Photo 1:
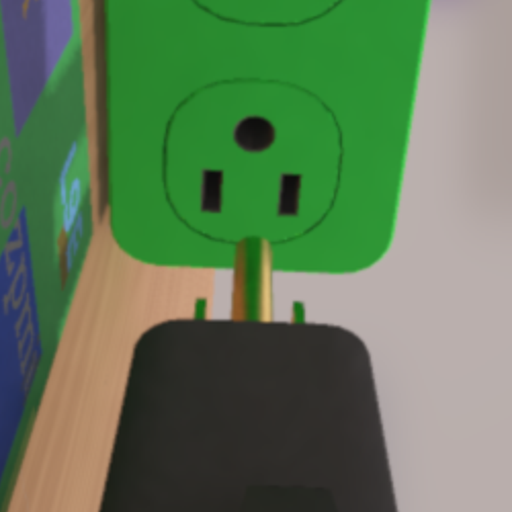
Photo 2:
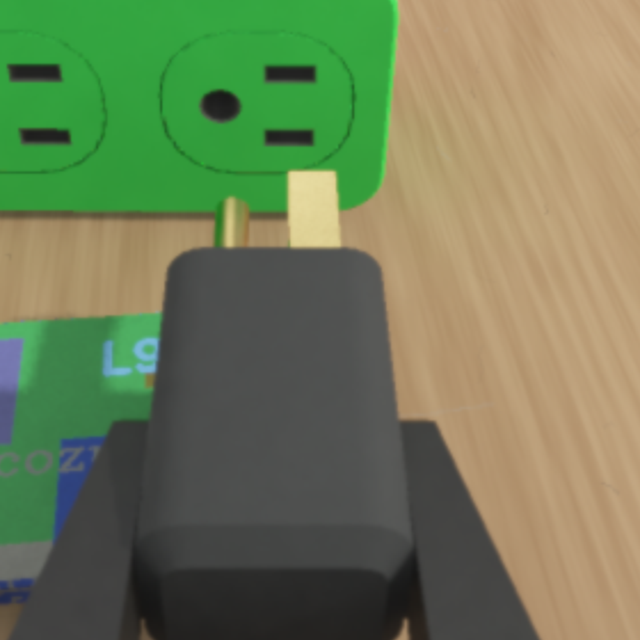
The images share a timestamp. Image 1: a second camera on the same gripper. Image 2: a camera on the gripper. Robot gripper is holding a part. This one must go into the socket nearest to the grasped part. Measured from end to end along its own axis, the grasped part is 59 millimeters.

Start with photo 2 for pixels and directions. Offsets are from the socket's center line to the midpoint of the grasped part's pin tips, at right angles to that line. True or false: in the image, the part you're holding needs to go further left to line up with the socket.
True

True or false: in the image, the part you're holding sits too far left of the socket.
False
